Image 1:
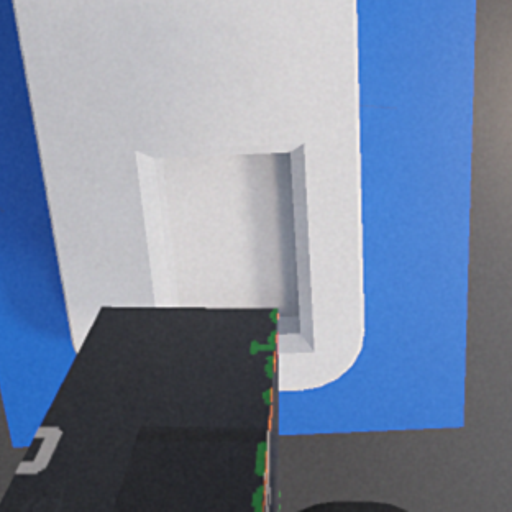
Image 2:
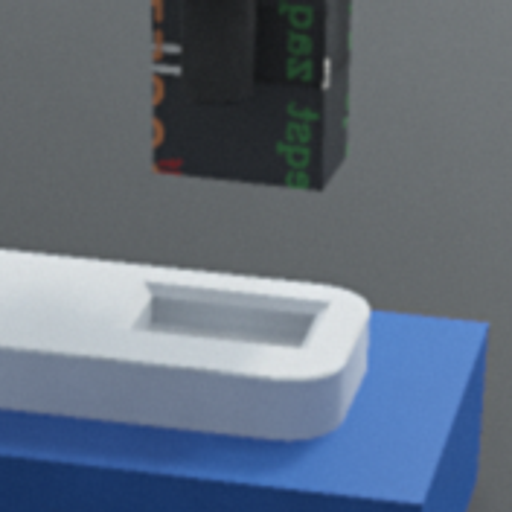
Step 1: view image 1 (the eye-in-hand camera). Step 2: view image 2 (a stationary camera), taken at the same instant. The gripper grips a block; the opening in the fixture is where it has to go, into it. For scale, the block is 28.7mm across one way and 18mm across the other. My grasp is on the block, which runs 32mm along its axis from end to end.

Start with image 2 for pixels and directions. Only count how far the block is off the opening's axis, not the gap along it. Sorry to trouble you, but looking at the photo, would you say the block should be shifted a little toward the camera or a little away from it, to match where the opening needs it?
away
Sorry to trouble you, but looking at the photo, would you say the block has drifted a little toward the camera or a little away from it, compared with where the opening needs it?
toward
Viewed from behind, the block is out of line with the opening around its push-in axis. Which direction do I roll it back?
Counterclockwise
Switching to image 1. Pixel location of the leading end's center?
(195, 422)
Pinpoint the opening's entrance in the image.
(229, 256)
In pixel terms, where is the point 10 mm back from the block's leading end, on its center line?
(179, 497)
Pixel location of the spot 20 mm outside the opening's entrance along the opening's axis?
(214, 342)
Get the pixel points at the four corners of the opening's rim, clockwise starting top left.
(151, 163), (290, 157), (300, 341), (174, 347)
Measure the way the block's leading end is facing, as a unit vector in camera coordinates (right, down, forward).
[0.01, -0.30, 0.95]
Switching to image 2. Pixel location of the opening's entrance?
(223, 314)
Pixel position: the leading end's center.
(251, 164)
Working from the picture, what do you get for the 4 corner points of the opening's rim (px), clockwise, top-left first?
(151, 285), (318, 304), (297, 344), (125, 324)
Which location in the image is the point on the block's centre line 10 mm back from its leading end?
(251, 106)
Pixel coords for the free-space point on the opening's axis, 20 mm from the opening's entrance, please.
(225, 203)
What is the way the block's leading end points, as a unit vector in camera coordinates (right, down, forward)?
[-0.04, 0.87, 0.50]
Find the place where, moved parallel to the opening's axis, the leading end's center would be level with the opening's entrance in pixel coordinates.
(247, 320)
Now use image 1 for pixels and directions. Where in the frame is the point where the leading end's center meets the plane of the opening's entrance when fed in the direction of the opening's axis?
(221, 284)
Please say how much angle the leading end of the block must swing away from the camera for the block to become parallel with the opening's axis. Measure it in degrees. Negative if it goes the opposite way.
0
